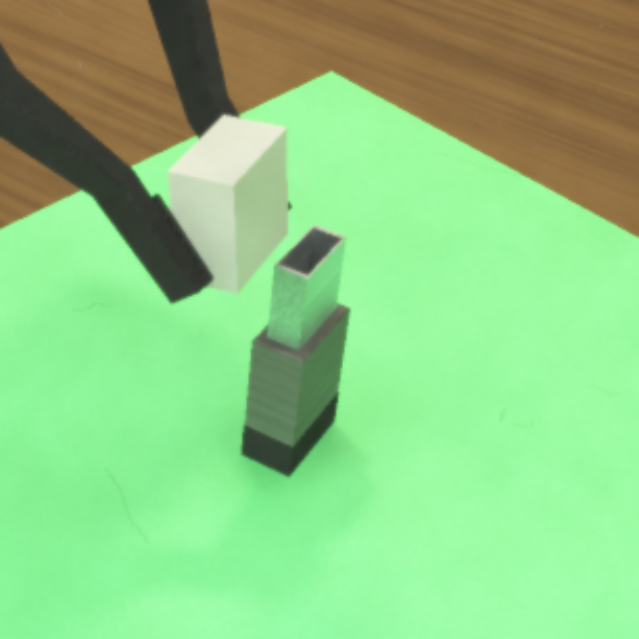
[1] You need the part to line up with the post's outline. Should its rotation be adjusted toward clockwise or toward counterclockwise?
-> It should be adjusted toward clockwise.

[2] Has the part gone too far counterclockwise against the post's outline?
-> Yes

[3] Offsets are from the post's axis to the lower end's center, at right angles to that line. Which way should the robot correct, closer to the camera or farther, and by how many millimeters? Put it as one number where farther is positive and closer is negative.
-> +7.8 mm

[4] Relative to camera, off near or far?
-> Near

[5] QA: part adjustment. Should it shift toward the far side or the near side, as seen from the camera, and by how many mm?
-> Far side, 7.8 mm

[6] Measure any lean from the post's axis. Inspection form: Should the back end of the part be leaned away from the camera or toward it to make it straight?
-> The back end should be leaned 3° toward the camera.

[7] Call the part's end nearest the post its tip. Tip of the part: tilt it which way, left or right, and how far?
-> 6° to the left

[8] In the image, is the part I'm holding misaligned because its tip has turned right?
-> Yes

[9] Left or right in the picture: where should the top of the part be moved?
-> Right

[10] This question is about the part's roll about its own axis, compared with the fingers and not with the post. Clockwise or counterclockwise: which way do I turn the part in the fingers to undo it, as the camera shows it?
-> clockwise

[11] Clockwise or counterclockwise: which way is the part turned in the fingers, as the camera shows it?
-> counterclockwise

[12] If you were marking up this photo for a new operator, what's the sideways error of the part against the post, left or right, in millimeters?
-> Left, 17.6 mm
